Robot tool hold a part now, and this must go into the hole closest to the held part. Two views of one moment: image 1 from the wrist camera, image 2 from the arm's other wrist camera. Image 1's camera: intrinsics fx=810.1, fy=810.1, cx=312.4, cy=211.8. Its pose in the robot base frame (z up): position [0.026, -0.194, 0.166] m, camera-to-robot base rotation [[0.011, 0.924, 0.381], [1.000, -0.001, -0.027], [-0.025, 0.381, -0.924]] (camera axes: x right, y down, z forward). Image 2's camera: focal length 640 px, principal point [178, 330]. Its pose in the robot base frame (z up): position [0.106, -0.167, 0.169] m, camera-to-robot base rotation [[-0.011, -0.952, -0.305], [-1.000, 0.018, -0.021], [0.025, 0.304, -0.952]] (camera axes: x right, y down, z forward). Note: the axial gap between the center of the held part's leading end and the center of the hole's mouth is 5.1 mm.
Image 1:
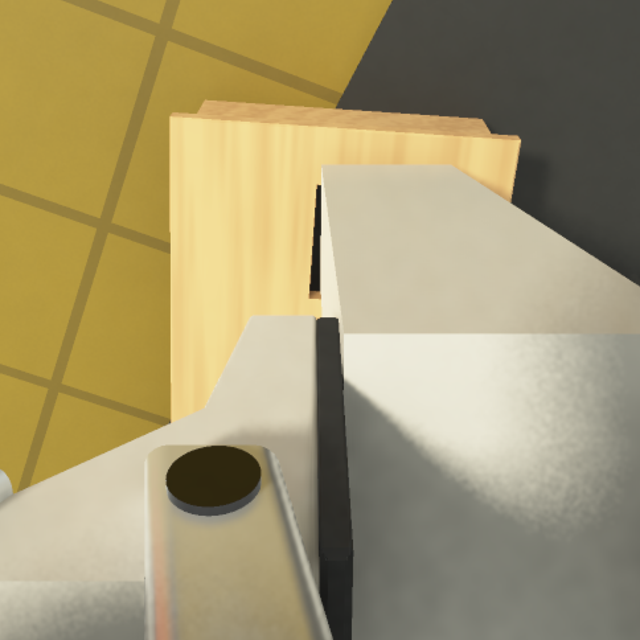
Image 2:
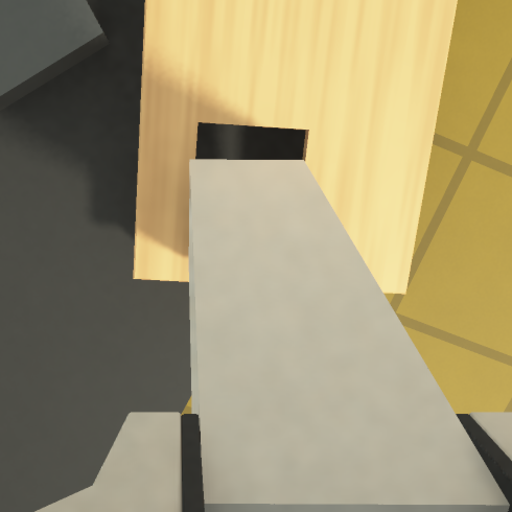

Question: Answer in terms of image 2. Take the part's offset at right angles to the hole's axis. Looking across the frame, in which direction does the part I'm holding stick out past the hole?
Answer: To the left.

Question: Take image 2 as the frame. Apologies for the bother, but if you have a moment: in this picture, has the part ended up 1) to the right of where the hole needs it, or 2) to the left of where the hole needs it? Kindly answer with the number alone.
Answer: 2

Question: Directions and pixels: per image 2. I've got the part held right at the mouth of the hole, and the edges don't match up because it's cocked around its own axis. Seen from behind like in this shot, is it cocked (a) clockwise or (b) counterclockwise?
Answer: b

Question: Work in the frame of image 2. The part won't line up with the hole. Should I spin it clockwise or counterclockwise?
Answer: Spin it 4° clockwise.

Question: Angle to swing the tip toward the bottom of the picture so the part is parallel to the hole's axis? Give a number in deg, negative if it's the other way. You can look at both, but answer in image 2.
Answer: 13

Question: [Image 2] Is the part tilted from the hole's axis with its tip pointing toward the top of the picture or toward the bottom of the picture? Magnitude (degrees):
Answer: Up, 13 degrees

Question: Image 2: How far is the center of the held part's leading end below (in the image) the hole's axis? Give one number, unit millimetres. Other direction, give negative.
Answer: 6.3

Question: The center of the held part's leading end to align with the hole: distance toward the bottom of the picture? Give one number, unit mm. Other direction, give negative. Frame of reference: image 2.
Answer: -6.3

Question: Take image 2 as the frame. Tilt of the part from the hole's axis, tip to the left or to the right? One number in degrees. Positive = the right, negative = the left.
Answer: 2

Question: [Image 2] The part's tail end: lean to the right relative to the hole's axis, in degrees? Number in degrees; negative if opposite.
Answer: -2
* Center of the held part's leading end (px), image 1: [385, 228]
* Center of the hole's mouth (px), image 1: [375, 247]
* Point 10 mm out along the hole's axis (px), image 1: [377, 270]
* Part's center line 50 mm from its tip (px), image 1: [421, 303]
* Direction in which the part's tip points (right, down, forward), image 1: [0.00, -0.17, 0.99]
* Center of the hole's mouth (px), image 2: [248, 183]
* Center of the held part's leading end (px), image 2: [243, 214]
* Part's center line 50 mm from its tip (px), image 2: [270, 327]
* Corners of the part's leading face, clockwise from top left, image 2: [189, 159], [303, 159], [293, 264], [188, 263]
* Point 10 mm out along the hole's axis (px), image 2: [254, 187]
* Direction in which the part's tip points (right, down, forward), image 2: [0.00, -0.51, 0.86]
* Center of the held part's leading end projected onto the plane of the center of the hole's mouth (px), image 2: [241, 211]
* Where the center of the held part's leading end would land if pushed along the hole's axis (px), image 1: [383, 218]
